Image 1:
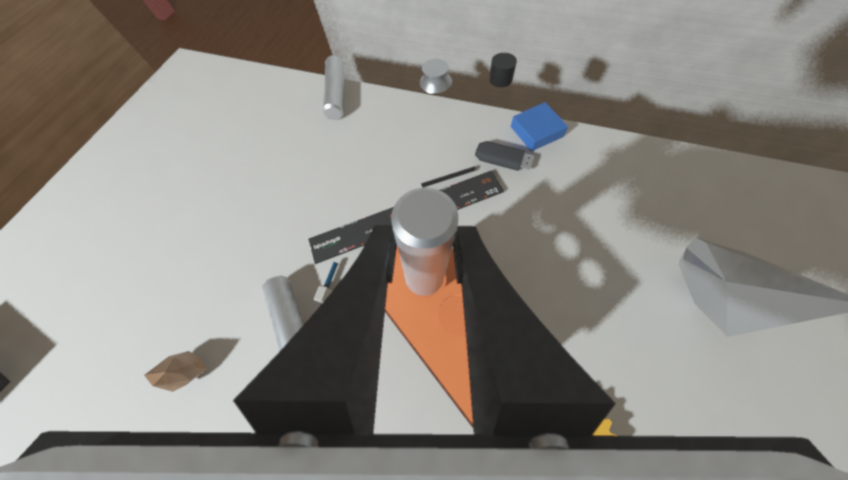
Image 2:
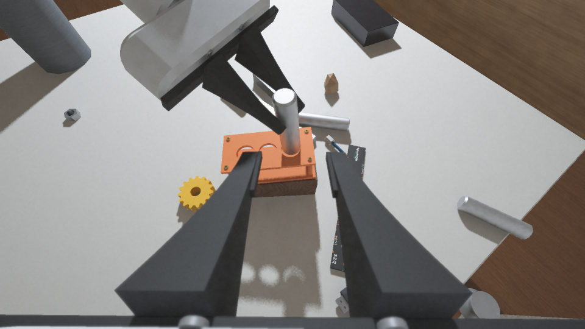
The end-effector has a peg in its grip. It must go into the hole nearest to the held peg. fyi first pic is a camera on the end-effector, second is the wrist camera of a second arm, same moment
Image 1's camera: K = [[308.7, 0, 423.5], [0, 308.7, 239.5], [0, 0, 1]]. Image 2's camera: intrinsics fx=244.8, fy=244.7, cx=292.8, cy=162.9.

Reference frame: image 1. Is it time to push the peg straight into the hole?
Not yet. Move the peg 1 mm right. Then push it straight in.
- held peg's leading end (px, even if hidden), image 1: [424, 277]
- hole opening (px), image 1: [427, 278]
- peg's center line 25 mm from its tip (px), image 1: [424, 263]
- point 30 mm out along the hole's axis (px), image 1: [427, 261]
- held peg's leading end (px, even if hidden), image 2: [291, 147]
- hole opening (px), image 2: [290, 148]
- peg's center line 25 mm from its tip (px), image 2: [289, 133]
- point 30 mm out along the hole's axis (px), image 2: [287, 131]
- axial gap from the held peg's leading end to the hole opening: 0 mm
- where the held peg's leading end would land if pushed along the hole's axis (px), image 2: [291, 148]
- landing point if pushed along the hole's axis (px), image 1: [424, 277]
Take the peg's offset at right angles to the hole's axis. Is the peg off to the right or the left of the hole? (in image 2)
It's off to the right.
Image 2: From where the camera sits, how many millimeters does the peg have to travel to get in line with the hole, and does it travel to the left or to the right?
1 mm, to the left
